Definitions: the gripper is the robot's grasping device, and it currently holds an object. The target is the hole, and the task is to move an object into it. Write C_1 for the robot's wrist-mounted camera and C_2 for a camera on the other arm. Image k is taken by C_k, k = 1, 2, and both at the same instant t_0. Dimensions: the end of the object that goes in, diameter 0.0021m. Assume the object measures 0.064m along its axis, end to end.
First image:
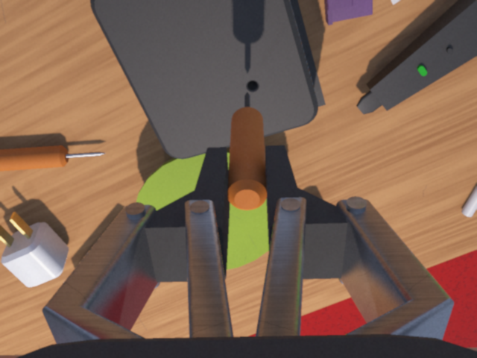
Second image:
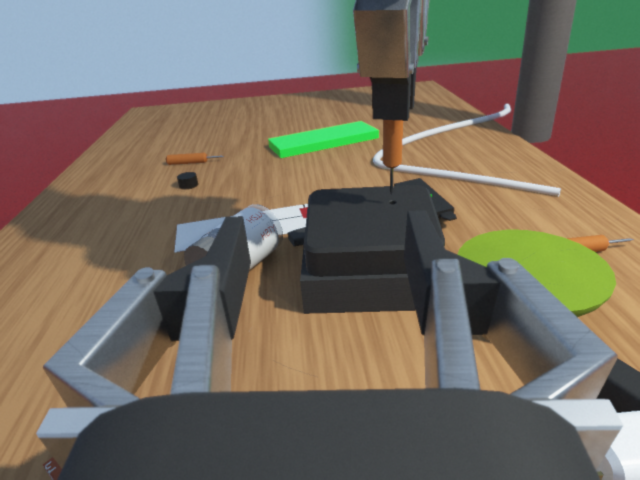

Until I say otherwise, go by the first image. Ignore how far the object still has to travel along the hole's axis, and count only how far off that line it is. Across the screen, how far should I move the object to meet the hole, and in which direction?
2 mm to the right

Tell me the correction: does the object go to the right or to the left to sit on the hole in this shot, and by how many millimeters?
To the right, 2 millimeters
